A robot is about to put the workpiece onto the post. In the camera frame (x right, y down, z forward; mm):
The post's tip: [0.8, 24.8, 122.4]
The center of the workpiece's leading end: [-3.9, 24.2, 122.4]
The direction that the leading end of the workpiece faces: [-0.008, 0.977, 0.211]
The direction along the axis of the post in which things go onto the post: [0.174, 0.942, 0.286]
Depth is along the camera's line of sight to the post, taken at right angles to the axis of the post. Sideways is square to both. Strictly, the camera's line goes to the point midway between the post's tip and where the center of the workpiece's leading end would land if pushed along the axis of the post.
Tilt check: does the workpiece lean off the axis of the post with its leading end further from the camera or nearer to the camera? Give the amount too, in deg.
Nearer, 4°
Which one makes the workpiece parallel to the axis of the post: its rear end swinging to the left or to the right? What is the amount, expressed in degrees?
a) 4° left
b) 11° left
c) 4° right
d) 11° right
b
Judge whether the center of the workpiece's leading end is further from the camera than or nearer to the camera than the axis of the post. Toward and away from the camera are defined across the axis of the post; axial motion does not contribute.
Further
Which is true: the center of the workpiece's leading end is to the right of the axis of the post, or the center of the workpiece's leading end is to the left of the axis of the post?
Left
